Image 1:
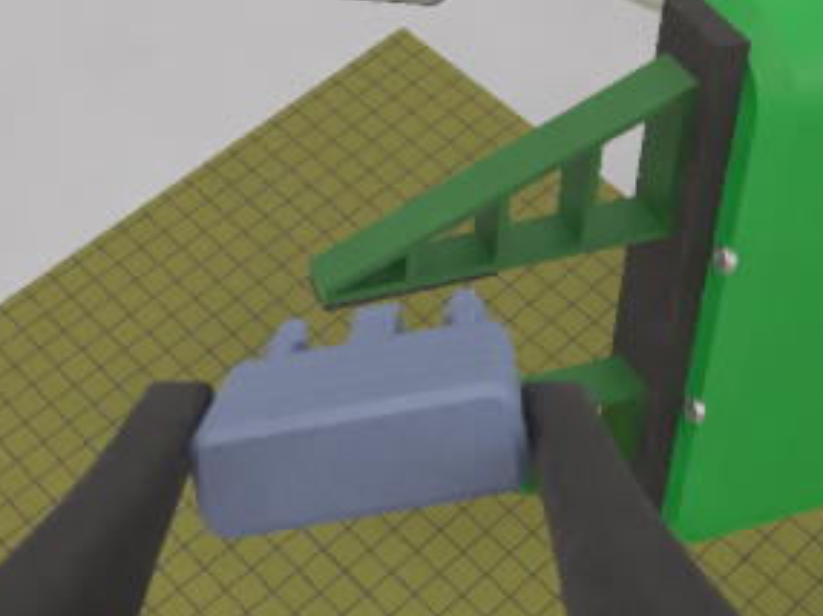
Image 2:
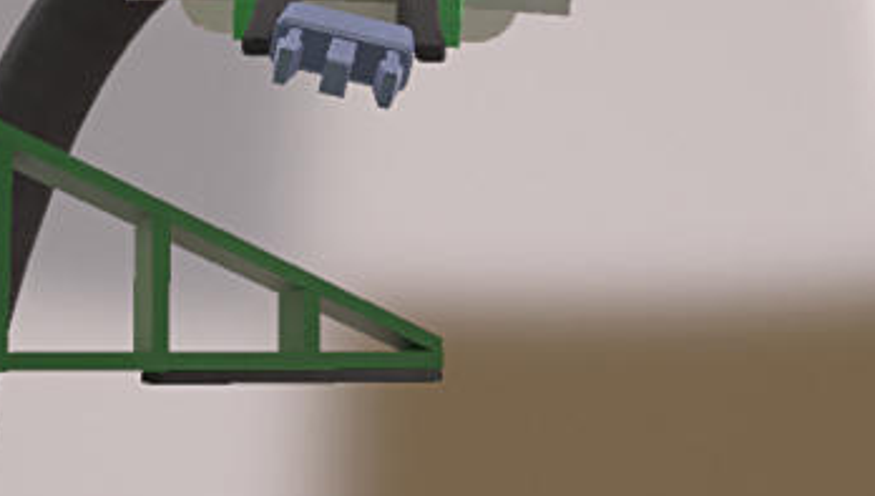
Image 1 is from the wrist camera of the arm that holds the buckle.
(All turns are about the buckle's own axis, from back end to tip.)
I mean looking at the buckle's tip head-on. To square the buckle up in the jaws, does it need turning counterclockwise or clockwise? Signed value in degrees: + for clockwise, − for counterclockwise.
-11

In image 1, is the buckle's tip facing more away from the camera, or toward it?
away

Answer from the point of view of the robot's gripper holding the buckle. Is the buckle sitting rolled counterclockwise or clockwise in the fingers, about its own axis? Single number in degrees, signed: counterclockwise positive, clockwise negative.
+11

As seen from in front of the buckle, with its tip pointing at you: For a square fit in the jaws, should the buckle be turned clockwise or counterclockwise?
counterclockwise

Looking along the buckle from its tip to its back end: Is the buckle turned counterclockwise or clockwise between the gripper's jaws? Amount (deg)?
clockwise, 11°
